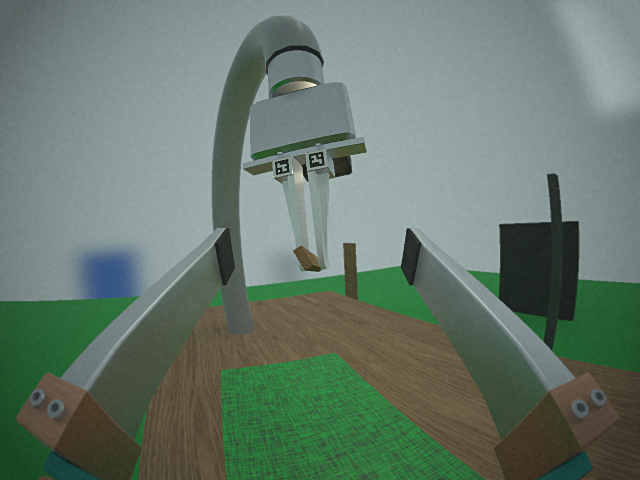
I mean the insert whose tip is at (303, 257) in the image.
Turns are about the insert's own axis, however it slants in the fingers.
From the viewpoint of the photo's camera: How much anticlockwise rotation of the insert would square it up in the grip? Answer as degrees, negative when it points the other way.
-26.7
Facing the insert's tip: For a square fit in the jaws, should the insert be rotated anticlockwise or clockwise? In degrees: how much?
26.7° clockwise
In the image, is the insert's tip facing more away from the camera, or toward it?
toward
